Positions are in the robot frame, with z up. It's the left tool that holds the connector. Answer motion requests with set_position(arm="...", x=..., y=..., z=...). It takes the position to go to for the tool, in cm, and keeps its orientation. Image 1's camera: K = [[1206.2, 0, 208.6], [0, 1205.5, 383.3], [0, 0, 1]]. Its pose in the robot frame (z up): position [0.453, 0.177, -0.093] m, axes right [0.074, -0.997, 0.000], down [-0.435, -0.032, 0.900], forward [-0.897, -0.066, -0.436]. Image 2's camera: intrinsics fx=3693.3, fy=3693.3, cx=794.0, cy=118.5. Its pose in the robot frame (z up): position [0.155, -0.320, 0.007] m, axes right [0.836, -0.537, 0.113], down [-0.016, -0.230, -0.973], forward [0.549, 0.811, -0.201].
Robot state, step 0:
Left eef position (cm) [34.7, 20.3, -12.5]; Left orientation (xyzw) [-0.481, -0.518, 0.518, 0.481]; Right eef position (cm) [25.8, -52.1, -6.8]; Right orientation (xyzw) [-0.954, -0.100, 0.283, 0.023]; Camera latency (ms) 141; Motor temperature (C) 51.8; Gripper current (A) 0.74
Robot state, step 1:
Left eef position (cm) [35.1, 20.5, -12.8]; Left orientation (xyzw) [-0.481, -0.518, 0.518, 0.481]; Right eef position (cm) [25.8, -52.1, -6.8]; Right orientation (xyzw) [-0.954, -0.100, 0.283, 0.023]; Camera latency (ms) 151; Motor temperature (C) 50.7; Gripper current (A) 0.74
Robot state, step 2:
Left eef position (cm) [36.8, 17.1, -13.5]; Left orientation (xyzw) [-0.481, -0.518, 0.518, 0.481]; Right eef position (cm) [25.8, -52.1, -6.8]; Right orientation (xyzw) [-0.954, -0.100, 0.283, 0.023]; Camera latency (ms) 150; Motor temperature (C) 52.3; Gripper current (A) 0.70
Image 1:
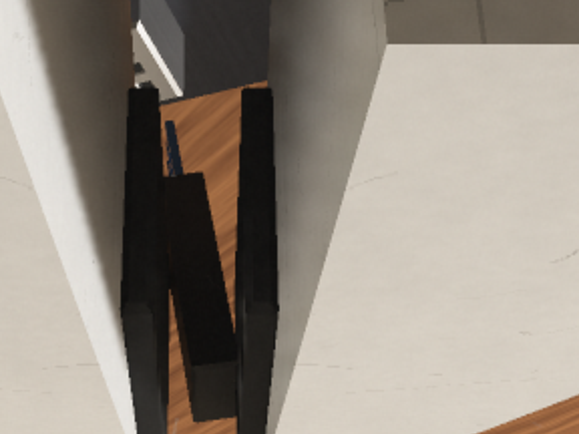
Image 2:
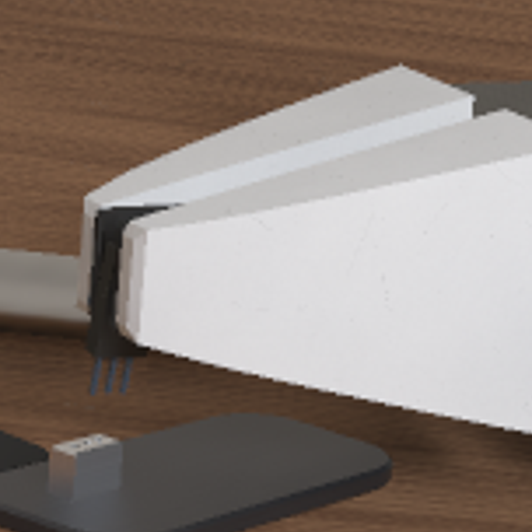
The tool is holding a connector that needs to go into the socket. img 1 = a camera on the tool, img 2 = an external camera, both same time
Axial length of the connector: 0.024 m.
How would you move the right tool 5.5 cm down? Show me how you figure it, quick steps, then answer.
Now at [25.8, -52.1, -6.8]
Move by [0.0, 0.0, -5.5]
x: 25.8 + 0.0 = 25.8
y: -52.1 + 0.0 = -52.1
z: -6.8 - 5.5 = -12.3
Answer: set_position(arm="right", x=25.8, y=-52.1, z=-12.3)
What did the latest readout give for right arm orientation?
[-0.954, -0.100, 0.283, 0.023]
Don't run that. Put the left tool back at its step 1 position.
set_position(arm="left", x=35.1, y=20.5, z=-12.8)
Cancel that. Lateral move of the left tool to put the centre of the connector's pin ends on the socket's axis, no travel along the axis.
set_position(arm="left", x=36.7, y=17.4, z=-13.5)
